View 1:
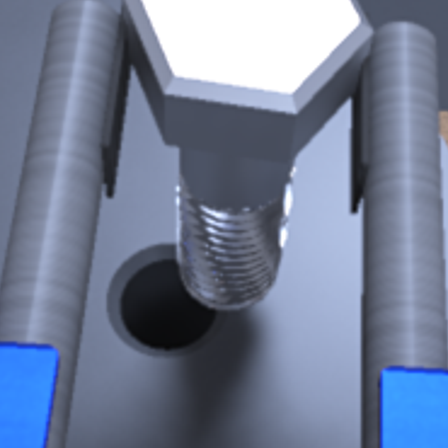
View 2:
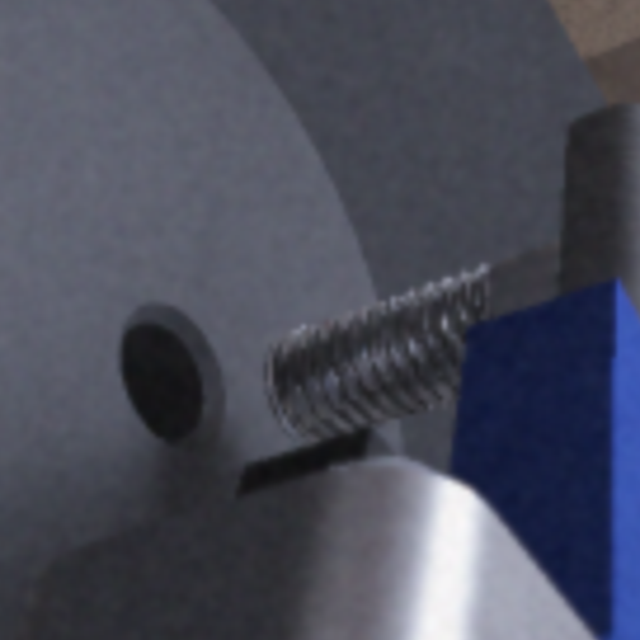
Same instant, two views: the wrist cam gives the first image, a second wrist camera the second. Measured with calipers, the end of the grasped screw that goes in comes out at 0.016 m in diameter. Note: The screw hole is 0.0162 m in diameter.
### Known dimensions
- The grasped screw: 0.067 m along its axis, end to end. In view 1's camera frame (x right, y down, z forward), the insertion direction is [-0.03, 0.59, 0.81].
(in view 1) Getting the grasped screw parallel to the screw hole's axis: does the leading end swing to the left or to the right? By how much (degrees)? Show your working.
Leading end at (228, 265)
50 mm back along its center line: (242, 86)
If it were straight, that would be at (223, 85)
The difference has a component of 18.2 px to the right
At about 8.12 px/mm, that's 18.2 / 8.12 = 2.2 mm
Its back end leans asin(2.2 / 50) = 3° that way, so its leading end points to the left
Answer: 3 degrees right
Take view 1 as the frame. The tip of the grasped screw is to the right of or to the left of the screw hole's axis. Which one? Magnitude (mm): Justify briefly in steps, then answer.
Leading end at (228, 265), screw hole at (168, 298)
Gap along the axis ≈ 11.8 mm
Pushed straight in, it lands at (229, 297)
Its miss has a component of 61.2 px to the right
Scale that way ≈ 6.14 px/mm
Offset = 61.2 / 6.14 = 10.0 mm
Answer: 10.0 mm right
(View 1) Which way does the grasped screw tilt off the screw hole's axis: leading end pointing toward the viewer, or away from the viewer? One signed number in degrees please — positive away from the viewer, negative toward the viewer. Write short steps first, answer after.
If it were straight, the grasped screw would be seen about 26° from end-on
It's seen about 26° from end-on
Its back end leans 26 - 26 = 0°
Answer: 0
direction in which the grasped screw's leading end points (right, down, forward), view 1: [-0.08, 0.58, 0.81]
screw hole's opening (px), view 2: (174, 375)
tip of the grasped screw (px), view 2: (296, 390)
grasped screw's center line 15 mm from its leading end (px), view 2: (395, 358)
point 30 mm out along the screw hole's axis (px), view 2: (370, 300)
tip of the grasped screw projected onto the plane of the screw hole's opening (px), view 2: (223, 418)
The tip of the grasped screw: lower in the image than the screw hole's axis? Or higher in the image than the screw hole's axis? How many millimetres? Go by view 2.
7.5 mm lower
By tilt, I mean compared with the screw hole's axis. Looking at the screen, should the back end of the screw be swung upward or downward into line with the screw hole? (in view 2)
upward
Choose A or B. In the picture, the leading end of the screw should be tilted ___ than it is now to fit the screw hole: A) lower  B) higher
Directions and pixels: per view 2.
A
